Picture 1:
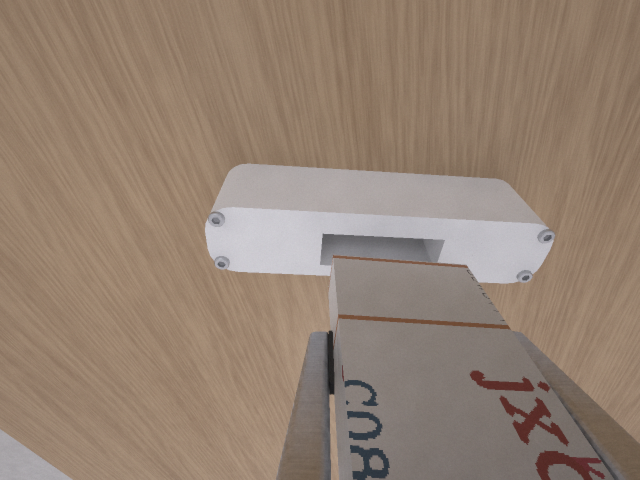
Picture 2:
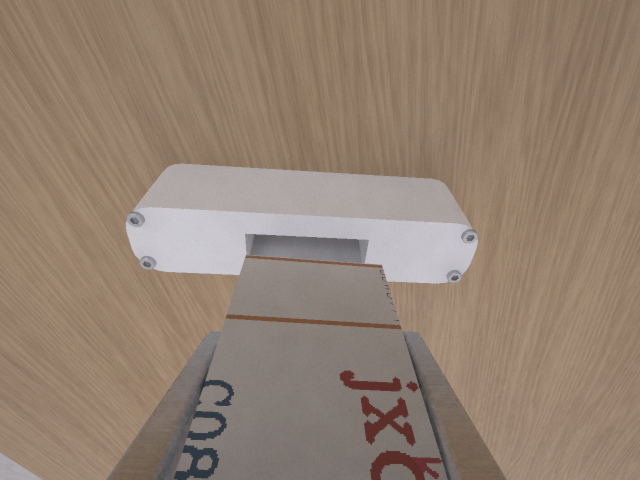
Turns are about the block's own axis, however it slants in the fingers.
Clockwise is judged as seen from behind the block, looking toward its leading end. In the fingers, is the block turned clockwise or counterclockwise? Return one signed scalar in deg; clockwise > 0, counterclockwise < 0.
6
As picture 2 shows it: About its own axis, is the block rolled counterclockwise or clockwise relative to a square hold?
Clockwise
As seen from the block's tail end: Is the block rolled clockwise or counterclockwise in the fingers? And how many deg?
Clockwise, 6°
